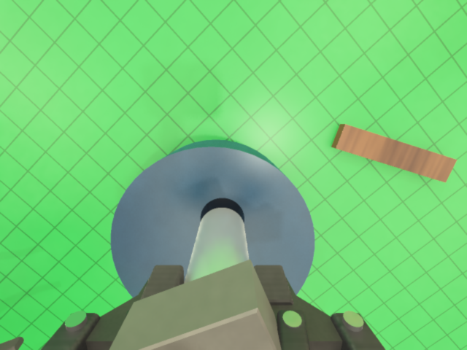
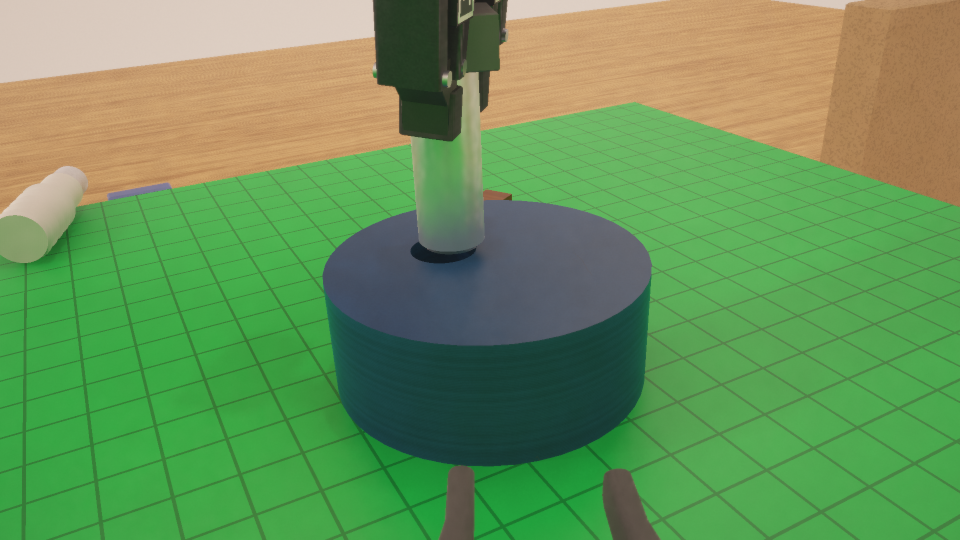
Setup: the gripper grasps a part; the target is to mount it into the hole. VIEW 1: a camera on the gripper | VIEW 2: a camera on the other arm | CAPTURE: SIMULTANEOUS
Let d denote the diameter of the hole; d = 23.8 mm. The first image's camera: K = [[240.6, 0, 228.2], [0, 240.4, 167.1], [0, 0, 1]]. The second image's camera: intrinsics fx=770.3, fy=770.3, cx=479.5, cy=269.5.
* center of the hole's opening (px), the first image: (222, 218)
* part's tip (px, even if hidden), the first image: (222, 227)
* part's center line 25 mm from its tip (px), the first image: (220, 253)
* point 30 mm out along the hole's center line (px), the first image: (220, 248)
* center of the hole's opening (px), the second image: (443, 248)
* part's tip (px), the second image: (452, 242)
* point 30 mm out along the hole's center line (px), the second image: (438, 169)
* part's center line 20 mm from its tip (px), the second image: (448, 189)
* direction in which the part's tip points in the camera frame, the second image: [0.04, 0.89, 0.44]
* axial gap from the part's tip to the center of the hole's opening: 2.9 mm
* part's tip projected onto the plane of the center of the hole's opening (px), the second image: (452, 249)
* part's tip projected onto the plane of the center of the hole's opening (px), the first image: (222, 224)
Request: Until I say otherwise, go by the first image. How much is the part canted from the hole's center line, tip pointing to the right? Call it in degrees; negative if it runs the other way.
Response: 0
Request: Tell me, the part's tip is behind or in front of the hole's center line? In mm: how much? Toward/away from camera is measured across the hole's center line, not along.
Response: 3.5 mm behind
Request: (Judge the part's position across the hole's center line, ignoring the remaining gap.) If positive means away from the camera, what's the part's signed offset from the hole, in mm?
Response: +3.5 mm
